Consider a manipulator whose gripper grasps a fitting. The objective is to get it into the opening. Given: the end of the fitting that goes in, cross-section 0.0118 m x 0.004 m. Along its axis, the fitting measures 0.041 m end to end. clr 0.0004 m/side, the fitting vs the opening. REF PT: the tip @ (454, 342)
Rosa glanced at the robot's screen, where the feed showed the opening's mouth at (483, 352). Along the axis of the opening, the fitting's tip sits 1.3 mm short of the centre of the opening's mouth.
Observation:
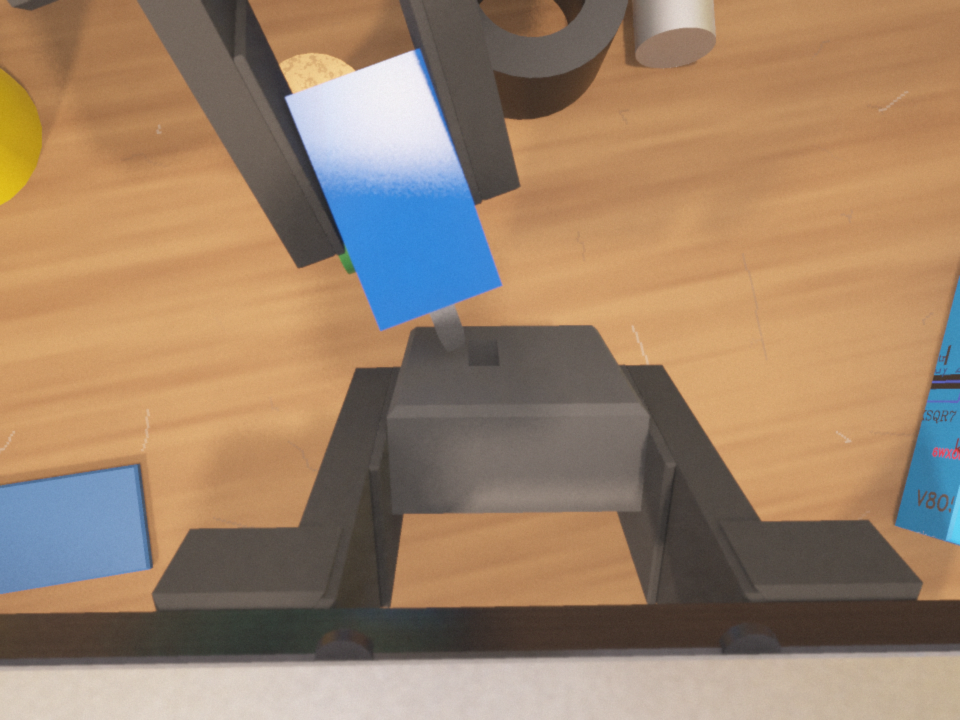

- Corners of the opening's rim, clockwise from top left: (468, 340), (496, 339), (499, 365), (468, 366)
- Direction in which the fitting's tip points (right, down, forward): [0.33, 0.91, 0.26]
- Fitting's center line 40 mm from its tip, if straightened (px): (450, 76)
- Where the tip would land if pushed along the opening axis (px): (454, 350)
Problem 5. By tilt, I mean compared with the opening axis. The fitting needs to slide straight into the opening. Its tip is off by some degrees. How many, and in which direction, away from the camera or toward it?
5 degrees, toward the camera.
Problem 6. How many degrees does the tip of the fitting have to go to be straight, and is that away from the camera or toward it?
5°, away from the camera
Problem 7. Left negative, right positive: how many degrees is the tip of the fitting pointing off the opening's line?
19°
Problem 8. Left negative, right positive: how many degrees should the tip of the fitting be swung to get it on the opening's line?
-19°
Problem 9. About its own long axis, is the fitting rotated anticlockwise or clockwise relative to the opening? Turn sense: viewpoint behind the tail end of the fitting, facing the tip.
Anticlockwise
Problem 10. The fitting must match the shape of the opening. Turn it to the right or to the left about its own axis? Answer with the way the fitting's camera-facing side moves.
Left
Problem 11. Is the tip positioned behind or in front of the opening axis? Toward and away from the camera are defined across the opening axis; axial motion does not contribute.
Behind
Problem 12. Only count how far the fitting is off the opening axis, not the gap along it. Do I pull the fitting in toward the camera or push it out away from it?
Pull it in toward the camera, 1.0 mm.
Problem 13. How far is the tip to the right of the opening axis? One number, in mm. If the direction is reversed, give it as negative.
-4.6
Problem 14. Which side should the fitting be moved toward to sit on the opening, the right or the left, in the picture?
right
